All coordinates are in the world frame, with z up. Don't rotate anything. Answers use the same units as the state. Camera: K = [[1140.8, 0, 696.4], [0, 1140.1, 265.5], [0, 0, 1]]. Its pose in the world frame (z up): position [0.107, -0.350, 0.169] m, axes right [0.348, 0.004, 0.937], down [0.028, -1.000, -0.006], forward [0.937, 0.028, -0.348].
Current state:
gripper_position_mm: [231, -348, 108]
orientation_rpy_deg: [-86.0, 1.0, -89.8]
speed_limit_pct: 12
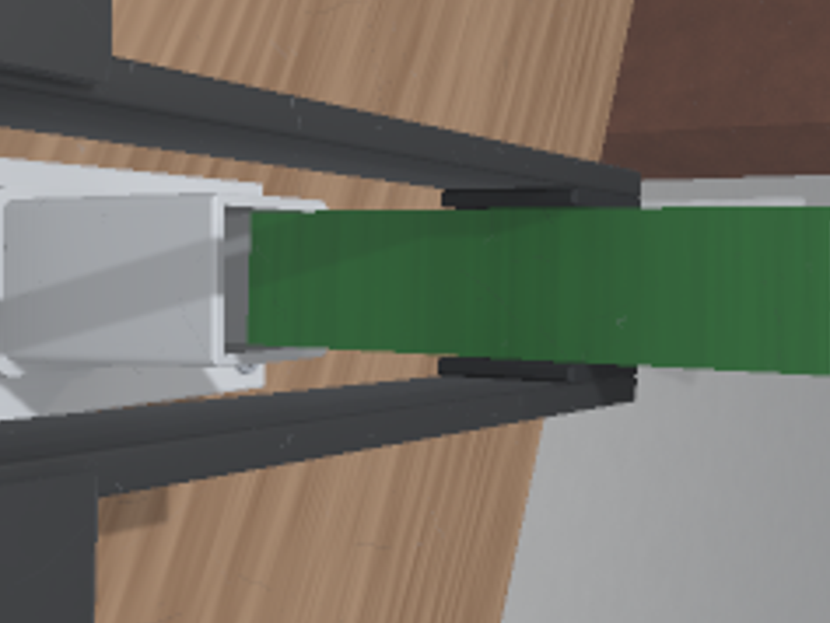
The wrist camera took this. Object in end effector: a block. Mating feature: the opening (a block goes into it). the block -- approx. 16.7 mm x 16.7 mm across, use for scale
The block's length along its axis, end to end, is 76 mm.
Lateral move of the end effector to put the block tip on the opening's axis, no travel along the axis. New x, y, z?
[232, -348, 108]

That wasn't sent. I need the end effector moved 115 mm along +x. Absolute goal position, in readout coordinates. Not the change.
[346, -348, 108]
